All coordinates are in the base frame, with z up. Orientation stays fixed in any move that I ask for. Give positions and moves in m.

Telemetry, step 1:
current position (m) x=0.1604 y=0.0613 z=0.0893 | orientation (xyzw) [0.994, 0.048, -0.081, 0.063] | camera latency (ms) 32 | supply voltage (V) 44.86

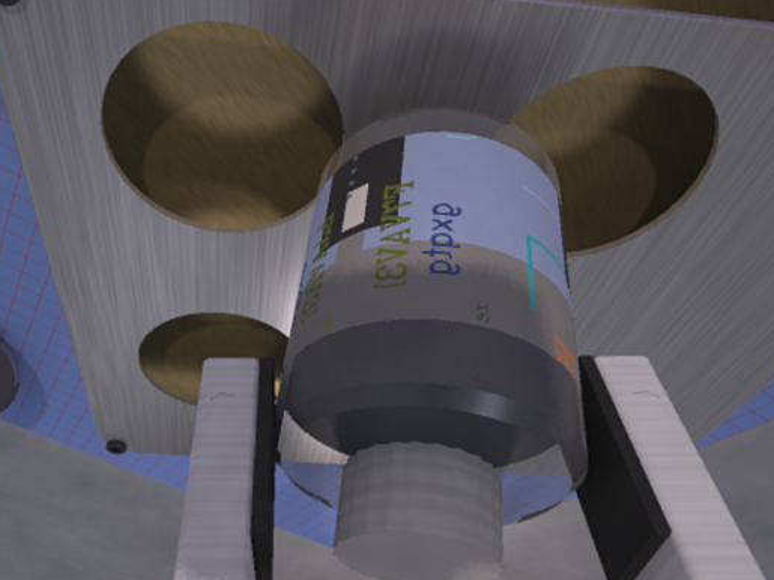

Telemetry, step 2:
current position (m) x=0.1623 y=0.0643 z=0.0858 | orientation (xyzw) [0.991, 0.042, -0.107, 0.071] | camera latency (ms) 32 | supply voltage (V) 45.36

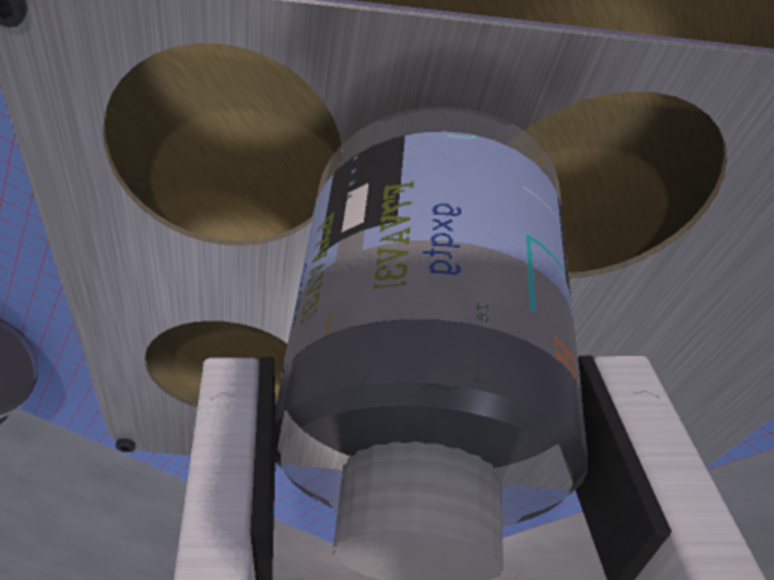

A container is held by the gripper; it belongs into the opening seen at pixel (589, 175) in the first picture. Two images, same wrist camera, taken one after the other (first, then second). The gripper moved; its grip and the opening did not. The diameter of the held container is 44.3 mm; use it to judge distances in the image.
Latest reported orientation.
[0.991, 0.042, -0.107, 0.071]

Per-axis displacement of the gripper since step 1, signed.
x=0.0019 y=0.0030 z=-0.0035
